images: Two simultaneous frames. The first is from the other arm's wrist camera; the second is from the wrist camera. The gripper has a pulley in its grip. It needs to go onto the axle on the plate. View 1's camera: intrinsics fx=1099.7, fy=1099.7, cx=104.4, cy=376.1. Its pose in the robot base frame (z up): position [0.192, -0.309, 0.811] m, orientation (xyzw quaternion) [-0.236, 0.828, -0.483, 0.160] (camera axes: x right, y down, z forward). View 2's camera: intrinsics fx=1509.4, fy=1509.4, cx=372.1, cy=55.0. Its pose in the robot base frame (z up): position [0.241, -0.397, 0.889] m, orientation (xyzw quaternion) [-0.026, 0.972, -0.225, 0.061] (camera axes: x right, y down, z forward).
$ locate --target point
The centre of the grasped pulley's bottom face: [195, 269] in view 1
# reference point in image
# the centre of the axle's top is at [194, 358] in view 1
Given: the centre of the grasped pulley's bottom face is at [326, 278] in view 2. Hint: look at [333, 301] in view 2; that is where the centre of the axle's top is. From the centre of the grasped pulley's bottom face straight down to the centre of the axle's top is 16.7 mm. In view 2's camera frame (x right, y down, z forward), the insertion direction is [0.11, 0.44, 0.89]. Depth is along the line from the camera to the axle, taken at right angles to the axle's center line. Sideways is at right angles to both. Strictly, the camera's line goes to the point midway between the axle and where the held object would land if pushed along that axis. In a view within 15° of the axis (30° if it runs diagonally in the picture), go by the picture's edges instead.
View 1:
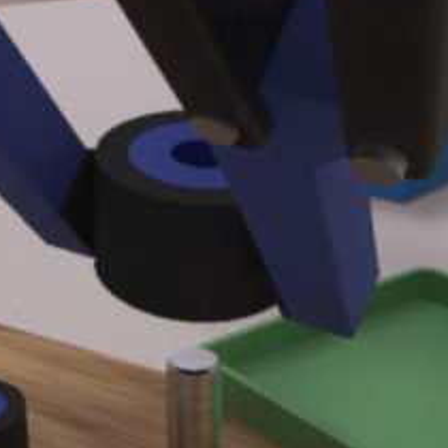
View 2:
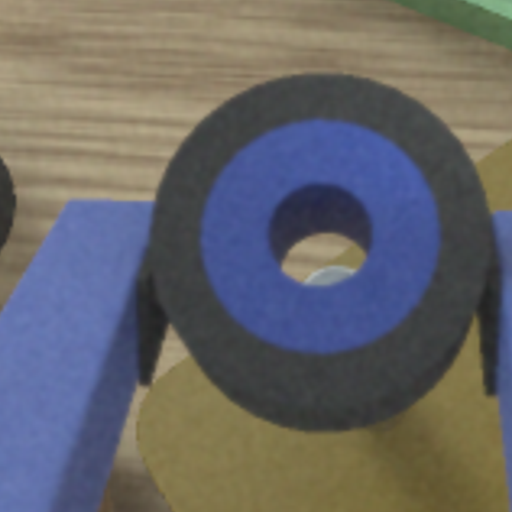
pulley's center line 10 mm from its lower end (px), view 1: [199, 209]
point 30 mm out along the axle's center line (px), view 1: [194, 176]
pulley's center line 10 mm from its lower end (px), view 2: [323, 255]
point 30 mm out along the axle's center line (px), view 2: [291, 205]
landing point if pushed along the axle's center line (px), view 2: [346, 326]
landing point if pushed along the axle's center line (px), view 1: [195, 368]

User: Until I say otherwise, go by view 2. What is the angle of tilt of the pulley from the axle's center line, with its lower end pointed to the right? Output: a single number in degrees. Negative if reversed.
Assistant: -3

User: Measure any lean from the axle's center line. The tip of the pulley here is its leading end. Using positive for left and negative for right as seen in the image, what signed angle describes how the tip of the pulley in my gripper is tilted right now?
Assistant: 3°

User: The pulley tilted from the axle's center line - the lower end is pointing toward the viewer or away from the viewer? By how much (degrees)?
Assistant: away, 8 deg

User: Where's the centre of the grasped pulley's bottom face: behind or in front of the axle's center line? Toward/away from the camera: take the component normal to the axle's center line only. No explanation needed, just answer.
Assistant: in front

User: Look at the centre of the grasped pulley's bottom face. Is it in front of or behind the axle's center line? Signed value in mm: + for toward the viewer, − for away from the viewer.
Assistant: 3.2
